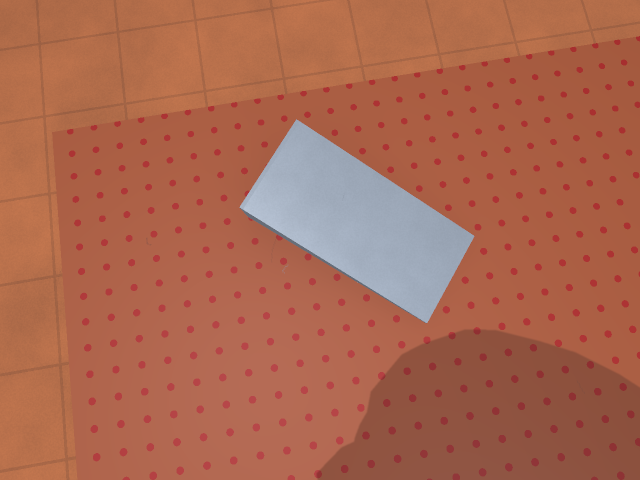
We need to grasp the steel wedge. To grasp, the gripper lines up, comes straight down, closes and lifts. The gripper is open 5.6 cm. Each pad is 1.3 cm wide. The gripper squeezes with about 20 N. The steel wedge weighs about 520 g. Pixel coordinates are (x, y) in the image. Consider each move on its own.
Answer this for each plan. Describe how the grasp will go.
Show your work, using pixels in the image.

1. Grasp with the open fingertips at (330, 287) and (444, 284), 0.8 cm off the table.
Way in: clear.
The fingers overlap it by 0.3 cm from their tips.
They meet a corner or a slope.
That's too steep for friction to hold.
Answer: It slips out as the fingers close.

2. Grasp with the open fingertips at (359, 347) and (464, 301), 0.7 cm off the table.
Way in: clear.
Between the pads: nothing. They close 0.2 cm short of it.
Answer: The fingers miss it, and close on air.
